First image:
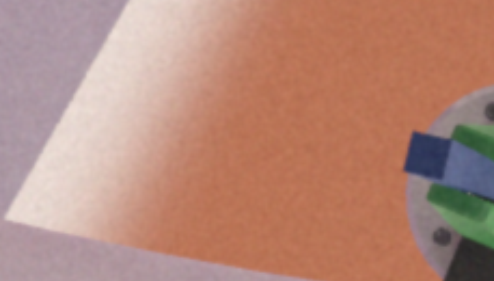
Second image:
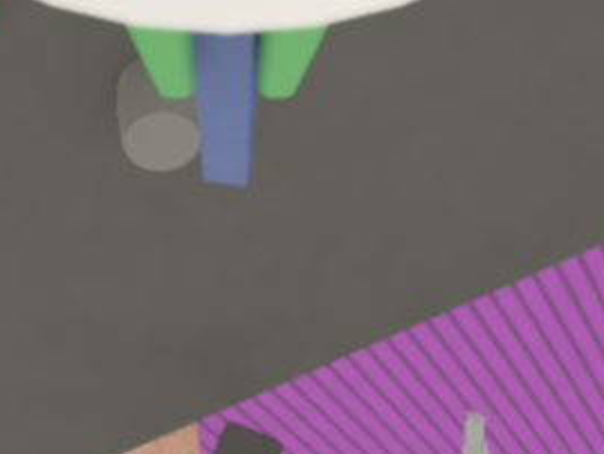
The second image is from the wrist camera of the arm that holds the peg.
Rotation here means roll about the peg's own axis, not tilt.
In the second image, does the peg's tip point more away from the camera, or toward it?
Away
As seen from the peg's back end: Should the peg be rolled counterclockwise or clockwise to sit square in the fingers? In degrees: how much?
9° counterclockwise
